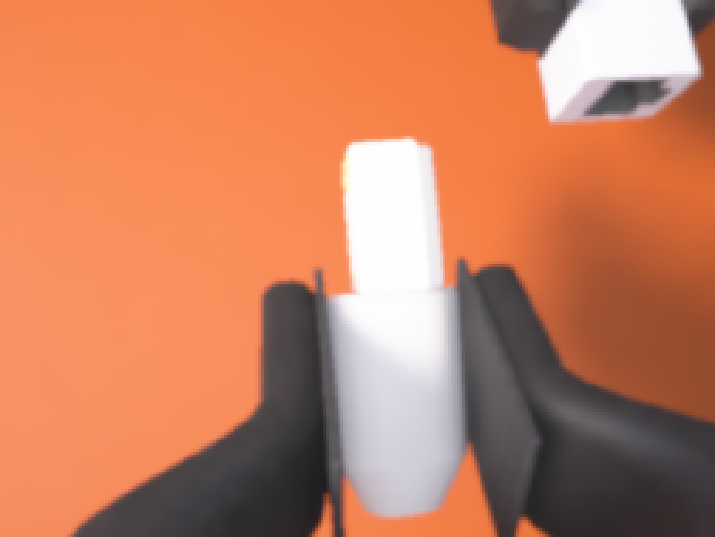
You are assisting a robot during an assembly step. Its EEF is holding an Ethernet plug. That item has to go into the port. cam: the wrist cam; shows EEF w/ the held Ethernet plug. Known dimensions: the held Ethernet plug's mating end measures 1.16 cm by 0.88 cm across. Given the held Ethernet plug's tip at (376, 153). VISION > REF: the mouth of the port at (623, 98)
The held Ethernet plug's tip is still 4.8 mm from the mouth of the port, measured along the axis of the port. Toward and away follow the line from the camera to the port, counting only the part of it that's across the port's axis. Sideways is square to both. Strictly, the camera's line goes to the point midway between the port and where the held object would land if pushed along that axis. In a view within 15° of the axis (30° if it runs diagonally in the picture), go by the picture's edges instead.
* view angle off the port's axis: 72°
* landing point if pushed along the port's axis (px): (372, 112)
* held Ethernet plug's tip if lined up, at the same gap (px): (631, 136)

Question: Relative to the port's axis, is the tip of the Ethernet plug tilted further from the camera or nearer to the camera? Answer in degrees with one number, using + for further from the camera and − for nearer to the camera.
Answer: -5

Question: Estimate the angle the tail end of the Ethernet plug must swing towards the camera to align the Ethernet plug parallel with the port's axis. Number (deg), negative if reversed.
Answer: 5

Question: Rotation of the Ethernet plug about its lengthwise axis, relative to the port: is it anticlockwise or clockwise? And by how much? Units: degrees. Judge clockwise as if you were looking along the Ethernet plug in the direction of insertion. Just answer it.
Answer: clockwise, 2°

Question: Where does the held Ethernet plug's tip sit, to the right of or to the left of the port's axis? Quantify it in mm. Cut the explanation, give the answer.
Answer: left, 29.1 mm

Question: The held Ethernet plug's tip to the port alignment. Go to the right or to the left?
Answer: right

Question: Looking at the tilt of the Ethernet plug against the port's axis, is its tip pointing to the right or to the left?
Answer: right

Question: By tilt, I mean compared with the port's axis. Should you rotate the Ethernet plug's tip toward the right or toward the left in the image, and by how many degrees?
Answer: Toward the left, 2°
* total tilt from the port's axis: 6°
